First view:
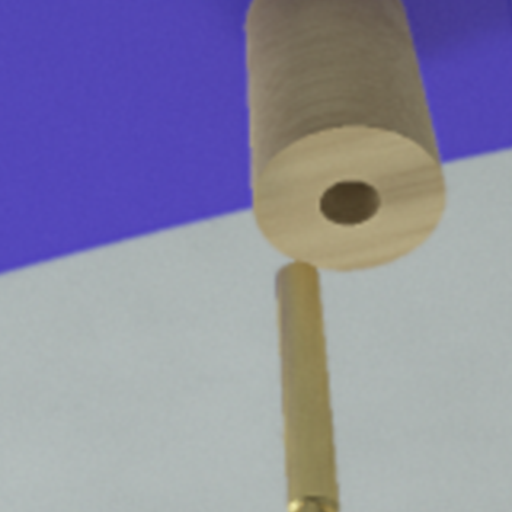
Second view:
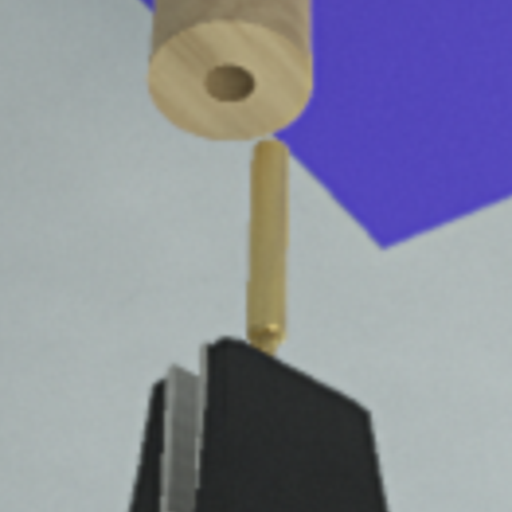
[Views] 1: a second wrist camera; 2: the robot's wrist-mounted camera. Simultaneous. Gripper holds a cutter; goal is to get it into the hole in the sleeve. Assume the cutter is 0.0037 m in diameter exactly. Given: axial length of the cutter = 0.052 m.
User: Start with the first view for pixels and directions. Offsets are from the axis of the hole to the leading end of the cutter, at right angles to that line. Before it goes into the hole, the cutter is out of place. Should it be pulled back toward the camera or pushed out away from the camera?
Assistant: Pulled back
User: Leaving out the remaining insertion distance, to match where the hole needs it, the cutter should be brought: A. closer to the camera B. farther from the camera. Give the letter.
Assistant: A
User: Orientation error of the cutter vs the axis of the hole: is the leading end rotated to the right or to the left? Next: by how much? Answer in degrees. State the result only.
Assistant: Left, 0.3°
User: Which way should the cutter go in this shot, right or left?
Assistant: It should go right.
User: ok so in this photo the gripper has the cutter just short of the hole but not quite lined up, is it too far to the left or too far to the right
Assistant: too far to the left
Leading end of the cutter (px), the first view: [297, 274]
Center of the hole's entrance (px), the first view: [350, 203]
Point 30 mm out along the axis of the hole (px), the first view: [385, 506]
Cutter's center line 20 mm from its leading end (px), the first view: [311, 475]
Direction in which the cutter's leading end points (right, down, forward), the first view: [-0.01, -0.81, 0.59]
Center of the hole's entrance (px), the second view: [229, 83]
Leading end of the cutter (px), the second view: [270, 149]
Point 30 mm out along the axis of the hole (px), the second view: [221, 324]
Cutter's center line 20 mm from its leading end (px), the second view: [267, 309]
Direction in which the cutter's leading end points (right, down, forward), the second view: [0.02, -0.84, 0.54]
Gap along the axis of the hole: 6 mm
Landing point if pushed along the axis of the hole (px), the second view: [270, 110]
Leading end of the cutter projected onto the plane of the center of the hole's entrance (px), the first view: [293, 227]
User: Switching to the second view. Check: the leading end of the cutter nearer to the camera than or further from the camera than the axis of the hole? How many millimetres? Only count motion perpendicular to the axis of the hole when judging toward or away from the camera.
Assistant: Further, 4 mm
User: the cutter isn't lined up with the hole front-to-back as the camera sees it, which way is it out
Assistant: back, away from the camera
